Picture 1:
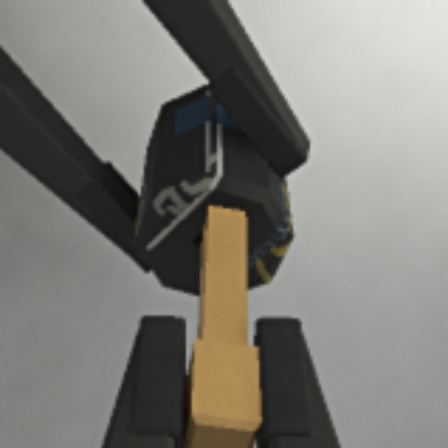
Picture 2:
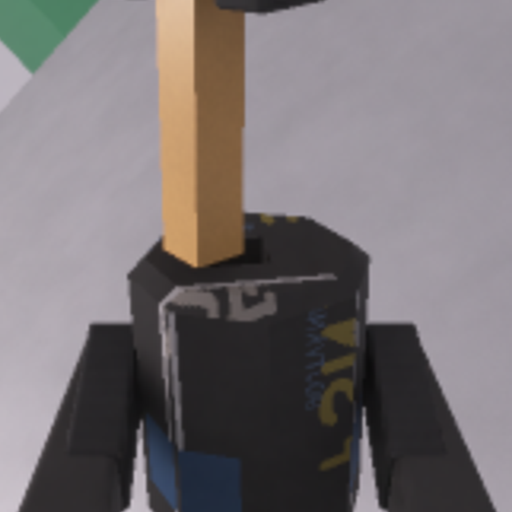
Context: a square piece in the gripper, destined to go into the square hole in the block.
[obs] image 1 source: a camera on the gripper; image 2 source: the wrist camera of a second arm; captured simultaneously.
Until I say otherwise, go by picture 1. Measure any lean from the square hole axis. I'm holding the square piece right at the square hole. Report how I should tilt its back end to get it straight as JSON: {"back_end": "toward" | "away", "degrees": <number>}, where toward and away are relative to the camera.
{"back_end": "toward", "degrees": 2}

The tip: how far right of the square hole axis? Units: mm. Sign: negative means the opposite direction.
0.9

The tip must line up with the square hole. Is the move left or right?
left

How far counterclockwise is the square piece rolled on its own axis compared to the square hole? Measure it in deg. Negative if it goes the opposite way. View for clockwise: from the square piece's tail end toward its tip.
32

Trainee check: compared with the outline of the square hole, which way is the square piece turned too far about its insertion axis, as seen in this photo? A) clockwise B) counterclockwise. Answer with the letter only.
B

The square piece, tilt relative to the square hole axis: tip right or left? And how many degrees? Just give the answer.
right, 1 deg

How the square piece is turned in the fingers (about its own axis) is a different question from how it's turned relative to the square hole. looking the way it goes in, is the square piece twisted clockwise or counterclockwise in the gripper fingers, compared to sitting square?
clockwise

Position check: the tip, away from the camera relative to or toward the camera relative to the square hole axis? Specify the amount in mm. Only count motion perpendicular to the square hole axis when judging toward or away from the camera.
toward, 5.6 mm

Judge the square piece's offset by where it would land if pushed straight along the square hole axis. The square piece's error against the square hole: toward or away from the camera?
Toward

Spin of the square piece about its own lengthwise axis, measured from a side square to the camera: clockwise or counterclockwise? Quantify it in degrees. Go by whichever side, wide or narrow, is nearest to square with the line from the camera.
clockwise, 10 deg
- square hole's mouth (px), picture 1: (219, 241)
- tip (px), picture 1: (223, 223)
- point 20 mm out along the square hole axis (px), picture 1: (220, 304)
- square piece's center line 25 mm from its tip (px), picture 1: (222, 308)
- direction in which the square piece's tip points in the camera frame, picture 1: [0.02, -0.66, 0.75]
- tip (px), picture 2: (203, 251)
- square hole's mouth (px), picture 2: (236, 251)
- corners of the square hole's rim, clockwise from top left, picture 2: (202, 241), (262, 237), (271, 262), (208, 267)
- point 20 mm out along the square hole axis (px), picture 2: (232, 107)
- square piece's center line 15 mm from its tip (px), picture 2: (201, 140)
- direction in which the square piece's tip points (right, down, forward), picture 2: [-0.01, 0.90, 0.43]
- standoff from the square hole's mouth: 1.8 mm
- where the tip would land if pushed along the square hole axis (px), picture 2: (203, 264)
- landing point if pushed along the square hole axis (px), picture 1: (223, 218)
